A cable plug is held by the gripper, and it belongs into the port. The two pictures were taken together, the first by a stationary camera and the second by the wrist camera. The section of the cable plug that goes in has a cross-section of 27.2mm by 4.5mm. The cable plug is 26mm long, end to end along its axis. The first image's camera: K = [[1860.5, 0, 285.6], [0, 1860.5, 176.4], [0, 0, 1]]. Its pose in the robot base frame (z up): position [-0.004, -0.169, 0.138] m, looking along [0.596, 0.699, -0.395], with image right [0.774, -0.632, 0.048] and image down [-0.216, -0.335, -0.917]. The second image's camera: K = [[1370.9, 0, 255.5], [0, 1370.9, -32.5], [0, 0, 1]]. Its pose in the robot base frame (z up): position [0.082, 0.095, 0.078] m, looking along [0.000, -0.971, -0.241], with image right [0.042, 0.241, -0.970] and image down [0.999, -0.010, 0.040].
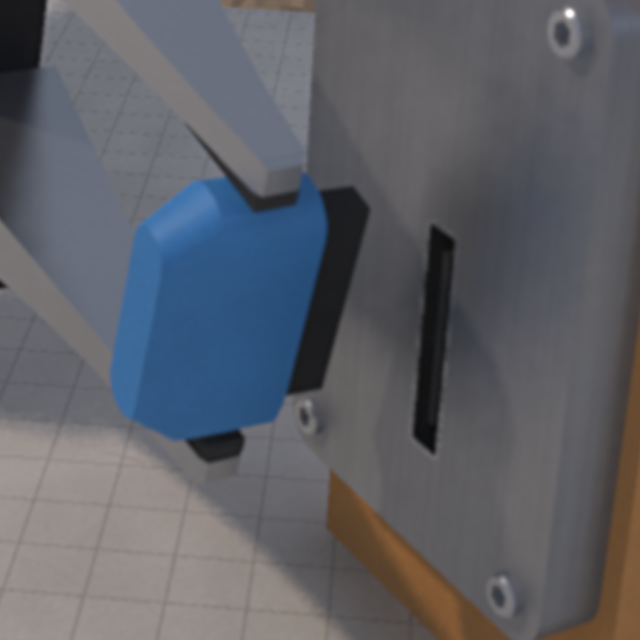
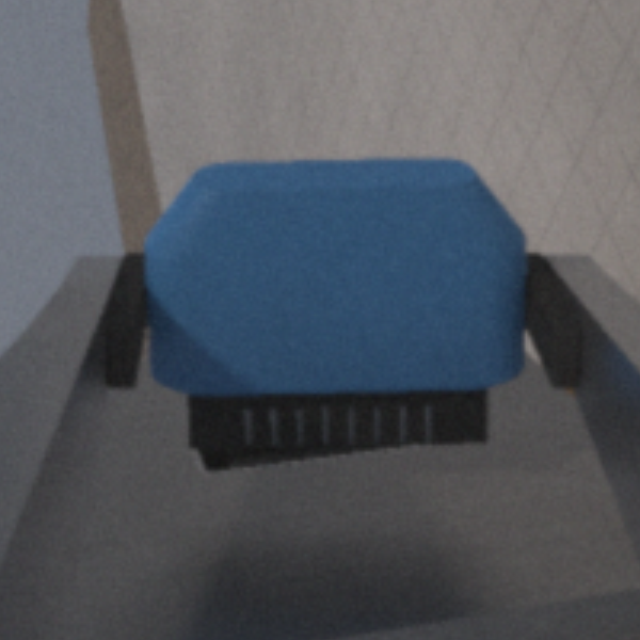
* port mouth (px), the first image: (433, 341)
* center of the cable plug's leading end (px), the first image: (338, 290)
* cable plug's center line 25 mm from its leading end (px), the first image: (139, 322)
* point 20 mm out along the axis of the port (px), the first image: (279, 378)
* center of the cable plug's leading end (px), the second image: (337, 435)
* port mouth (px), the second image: (335, 442)
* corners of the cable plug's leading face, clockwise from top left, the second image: (191, 425), (479, 419), (487, 444), (189, 451)
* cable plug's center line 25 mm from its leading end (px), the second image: (333, 179)
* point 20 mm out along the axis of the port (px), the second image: (337, 254)
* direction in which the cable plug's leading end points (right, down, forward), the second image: [0.02, 0.98, 0.20]
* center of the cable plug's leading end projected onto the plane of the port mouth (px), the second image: (336, 500)
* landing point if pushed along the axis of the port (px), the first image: (386, 279)
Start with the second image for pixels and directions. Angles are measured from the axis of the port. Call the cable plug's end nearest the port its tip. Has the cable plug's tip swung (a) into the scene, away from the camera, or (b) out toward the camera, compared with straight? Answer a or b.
a
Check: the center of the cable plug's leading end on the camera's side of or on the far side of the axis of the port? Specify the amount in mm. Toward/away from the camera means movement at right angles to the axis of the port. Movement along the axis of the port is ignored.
camera's side, 10.8 mm
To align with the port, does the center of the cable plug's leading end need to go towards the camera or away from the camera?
away
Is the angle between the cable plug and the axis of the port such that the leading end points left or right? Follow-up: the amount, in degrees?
right, 1°
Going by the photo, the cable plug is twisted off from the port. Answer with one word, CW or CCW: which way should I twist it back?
CCW
